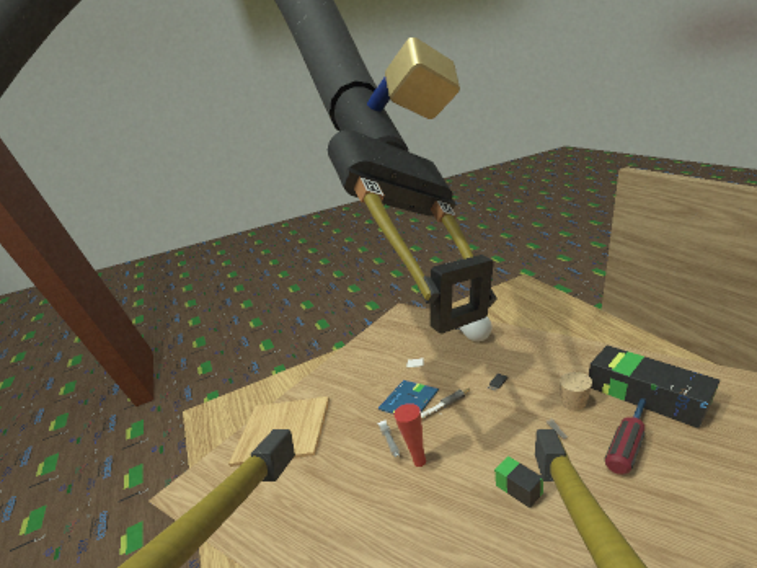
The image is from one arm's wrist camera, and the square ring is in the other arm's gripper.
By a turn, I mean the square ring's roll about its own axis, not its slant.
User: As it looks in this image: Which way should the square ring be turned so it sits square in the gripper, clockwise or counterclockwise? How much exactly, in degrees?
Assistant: 18.8° clockwise
